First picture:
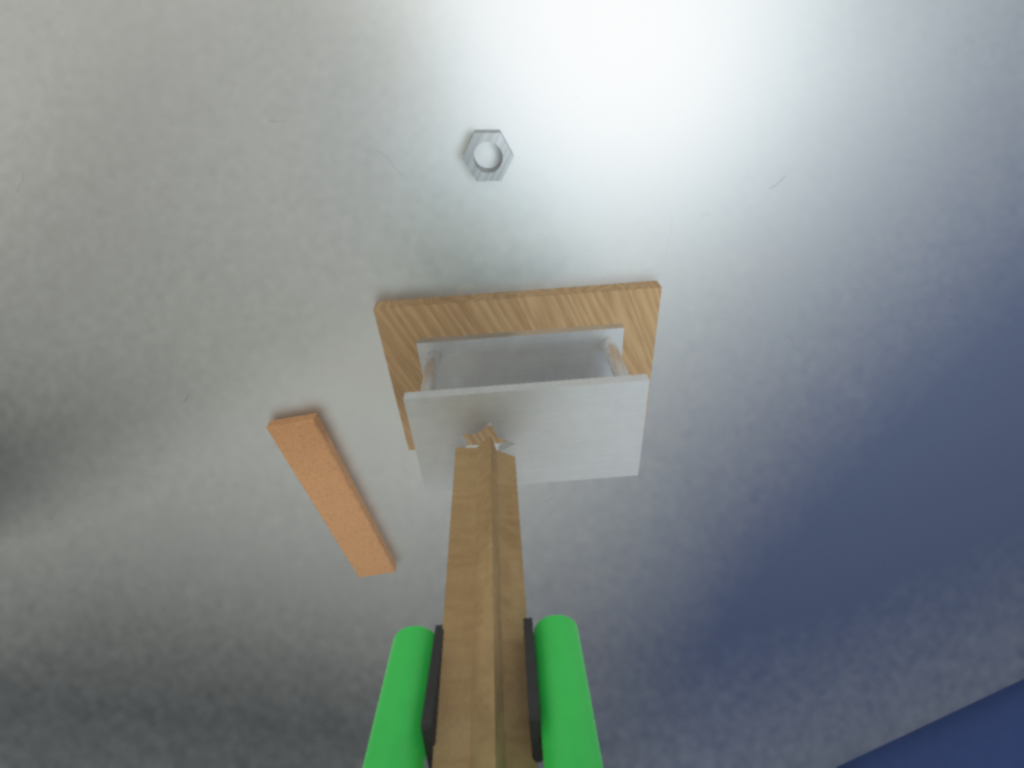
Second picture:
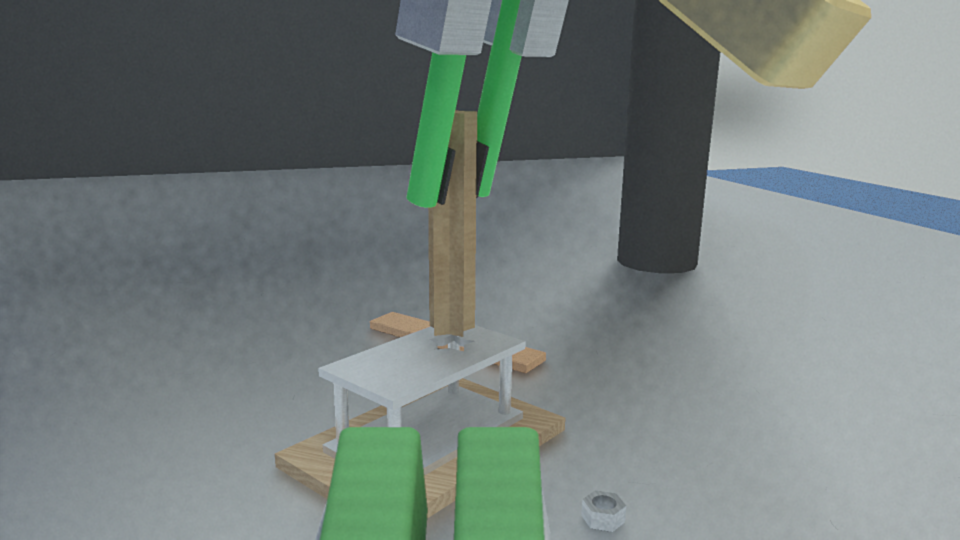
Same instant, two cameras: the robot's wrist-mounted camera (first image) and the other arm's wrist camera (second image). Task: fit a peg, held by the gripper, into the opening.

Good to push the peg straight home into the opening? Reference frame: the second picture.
Yes. It's lined up and straight, so guide it straight in.
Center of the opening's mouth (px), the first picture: x=483, y=446
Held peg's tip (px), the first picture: x=483, y=458
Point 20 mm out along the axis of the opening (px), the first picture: x=483, y=494
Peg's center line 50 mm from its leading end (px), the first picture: x=482, y=620
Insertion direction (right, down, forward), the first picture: [-0.05, -0.56, 0.83]
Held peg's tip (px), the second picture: x=451, y=329
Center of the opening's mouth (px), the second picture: x=451, y=342
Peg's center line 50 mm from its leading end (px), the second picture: x=451, y=206
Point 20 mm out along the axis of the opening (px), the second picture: x=451, y=295
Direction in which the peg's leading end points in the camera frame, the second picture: [-0.01, 0.96, 0.28]
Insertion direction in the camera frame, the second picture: [-0.01, 0.96, 0.28]
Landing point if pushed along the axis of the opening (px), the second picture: x=451, y=342
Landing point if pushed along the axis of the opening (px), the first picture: x=483, y=445

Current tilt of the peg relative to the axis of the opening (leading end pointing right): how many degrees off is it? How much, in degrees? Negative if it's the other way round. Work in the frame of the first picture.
0
